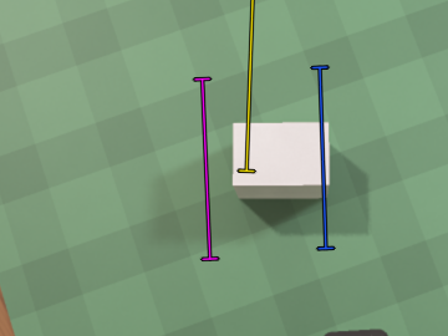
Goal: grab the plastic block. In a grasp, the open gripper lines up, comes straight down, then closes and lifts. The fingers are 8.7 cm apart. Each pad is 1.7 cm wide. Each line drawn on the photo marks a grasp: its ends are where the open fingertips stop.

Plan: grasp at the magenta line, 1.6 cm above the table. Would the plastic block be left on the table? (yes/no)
yes
